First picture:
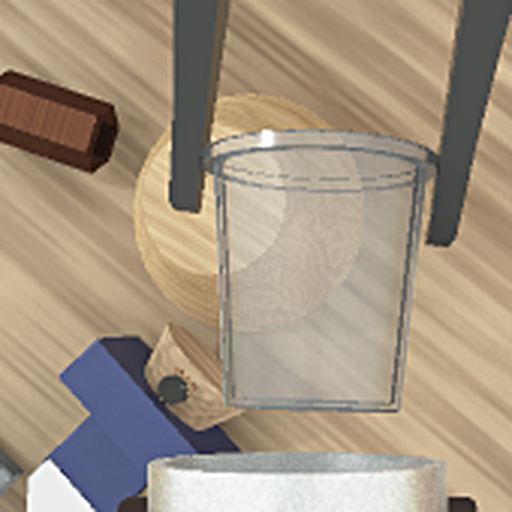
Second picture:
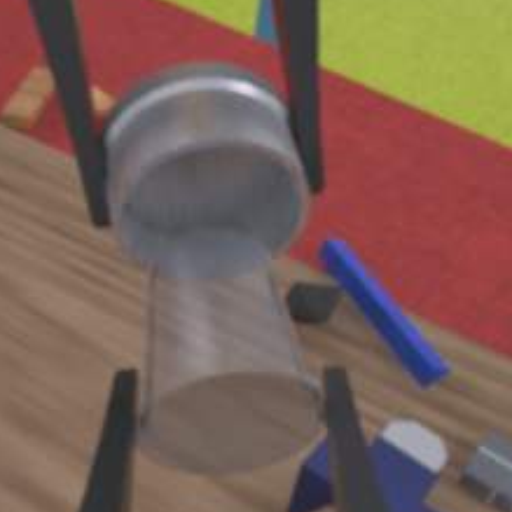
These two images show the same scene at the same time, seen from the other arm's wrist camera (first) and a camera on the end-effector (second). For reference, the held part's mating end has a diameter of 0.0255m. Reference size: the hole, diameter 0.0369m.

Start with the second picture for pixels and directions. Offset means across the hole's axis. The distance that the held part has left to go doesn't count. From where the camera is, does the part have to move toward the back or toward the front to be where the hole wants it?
front
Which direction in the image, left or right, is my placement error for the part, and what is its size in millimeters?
Left, 2.7 mm
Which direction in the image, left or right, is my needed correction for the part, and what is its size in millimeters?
Right, 2.7 mm
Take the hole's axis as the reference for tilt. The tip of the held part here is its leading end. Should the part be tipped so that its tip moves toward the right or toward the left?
Its tip should move toward the left.
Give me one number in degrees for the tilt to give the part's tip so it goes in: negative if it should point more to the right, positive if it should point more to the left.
+2°
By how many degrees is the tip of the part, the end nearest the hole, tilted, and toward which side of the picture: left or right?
2° to the right
